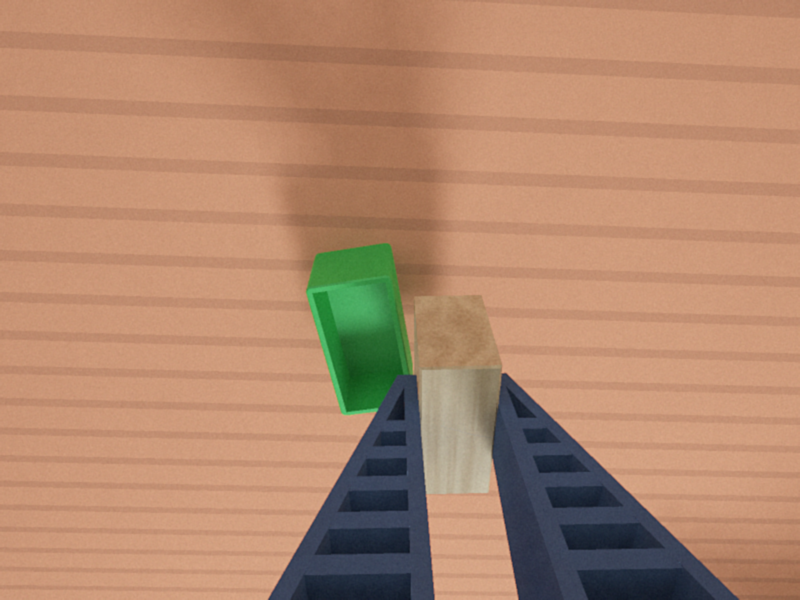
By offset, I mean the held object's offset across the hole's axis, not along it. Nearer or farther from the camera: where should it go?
nearer
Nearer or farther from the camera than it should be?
farther
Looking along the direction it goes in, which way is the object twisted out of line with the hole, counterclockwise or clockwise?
It's twisted 8° clockwise out of line.
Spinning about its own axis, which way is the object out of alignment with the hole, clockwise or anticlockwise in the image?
It's out clockwise.
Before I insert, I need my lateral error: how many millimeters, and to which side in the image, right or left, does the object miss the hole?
21.9 mm, right
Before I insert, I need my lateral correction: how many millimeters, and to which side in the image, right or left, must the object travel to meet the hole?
21.9 mm, left
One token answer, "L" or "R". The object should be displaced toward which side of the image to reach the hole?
L
